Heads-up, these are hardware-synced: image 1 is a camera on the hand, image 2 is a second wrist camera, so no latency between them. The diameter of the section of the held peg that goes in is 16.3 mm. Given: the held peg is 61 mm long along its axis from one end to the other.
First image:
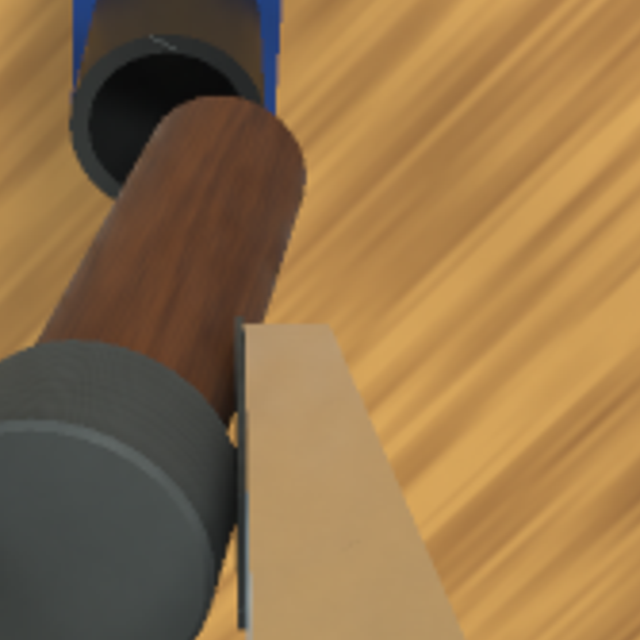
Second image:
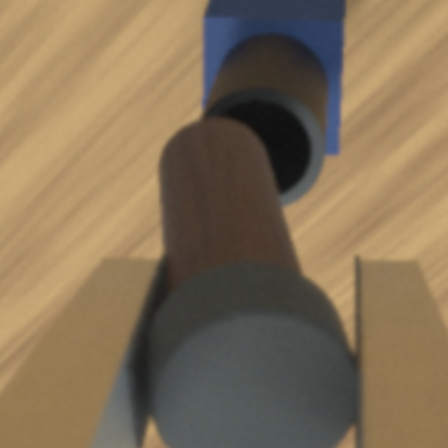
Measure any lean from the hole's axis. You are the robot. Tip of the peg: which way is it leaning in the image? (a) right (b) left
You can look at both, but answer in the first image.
a

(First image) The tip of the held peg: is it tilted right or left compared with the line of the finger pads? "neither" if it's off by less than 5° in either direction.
right

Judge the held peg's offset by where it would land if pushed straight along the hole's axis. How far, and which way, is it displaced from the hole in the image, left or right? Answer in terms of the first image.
6 mm right

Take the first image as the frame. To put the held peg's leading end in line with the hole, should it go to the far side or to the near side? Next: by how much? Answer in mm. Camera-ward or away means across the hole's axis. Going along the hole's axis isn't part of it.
0 mm

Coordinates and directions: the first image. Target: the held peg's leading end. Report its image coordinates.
(225, 171)

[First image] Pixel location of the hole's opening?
(167, 127)

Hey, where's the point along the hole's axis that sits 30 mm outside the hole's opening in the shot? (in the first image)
(156, 265)

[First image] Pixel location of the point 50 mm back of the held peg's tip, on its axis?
(96, 467)

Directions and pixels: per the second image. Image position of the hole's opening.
(258, 150)

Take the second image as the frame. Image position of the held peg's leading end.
(213, 169)

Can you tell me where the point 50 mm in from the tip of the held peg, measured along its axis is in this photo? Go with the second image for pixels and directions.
(246, 347)

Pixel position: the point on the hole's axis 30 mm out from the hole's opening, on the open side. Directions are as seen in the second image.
(241, 235)

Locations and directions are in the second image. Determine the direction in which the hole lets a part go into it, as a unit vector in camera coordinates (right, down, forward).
[0.00, -0.30, 0.95]

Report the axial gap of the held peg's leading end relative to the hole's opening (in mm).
9 mm

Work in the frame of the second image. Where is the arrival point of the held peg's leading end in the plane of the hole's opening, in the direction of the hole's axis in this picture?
(220, 146)

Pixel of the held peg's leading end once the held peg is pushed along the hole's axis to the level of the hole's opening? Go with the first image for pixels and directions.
(225, 133)

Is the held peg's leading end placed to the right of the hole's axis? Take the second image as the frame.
no

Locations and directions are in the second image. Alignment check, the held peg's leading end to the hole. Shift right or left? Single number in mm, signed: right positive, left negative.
6

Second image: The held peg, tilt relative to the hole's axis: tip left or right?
left
